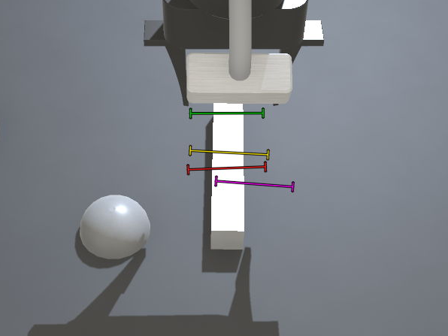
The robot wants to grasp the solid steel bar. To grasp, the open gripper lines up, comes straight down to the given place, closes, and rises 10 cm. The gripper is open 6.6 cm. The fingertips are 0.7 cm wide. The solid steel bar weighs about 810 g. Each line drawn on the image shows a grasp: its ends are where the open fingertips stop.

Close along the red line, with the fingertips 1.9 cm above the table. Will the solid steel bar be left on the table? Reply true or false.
false
